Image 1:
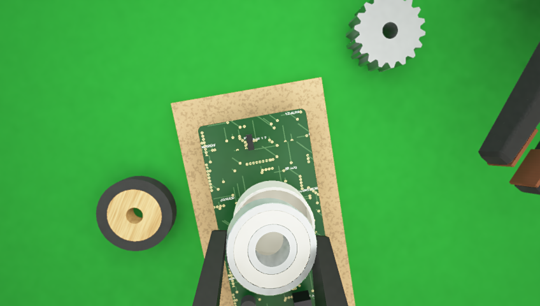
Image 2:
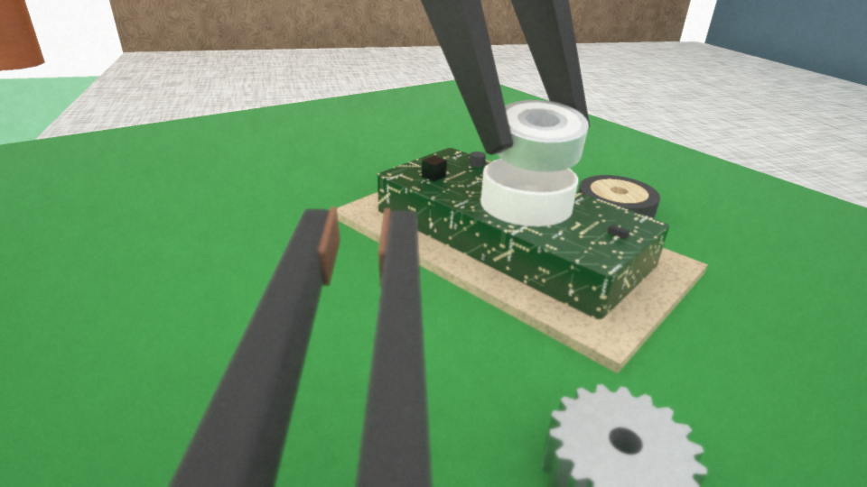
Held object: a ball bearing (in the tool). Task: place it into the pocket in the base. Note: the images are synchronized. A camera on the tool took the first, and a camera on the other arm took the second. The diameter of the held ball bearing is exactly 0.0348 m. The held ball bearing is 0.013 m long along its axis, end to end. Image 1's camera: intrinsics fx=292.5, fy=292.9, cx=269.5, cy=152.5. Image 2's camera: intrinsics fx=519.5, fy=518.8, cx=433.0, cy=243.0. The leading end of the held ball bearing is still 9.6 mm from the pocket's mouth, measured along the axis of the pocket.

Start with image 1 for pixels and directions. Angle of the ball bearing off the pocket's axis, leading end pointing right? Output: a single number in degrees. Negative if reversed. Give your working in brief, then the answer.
Leading end at (267, 239)
10 mm back along its center line: (271, 247)
If it were straight, that would be at (269, 250)
The difference has a component of 3.0 px right
At about 2.6 px/mm, that's 3.0 / 2.6 = 1.2 mm
Its rear end leans asin(1.2 / 10) = 7° that way, so its leading end points left
Answer: -7
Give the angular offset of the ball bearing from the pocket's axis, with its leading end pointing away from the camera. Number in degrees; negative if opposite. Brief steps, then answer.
If it were straight, the ball bearing would be seen about 24° from end-on
It's seen about 18° from end-on
Its rear end leans 24 - 18 = 6° towards the camera, so its leading end points away from the camera
Answer: 6
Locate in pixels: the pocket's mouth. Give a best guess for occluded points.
(273, 228)
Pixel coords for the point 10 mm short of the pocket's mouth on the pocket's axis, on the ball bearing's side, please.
(275, 237)
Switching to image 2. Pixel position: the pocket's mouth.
(530, 173)
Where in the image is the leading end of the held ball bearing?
(537, 148)
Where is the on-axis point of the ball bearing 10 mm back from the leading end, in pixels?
(541, 125)
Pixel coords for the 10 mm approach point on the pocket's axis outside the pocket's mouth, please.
(533, 150)
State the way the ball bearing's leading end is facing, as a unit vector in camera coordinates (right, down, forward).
[-0.03, 0.77, 0.64]
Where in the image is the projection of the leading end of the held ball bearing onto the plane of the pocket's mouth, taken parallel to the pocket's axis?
(533, 171)
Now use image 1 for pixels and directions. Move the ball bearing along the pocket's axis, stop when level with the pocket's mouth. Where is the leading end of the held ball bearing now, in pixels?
(266, 230)
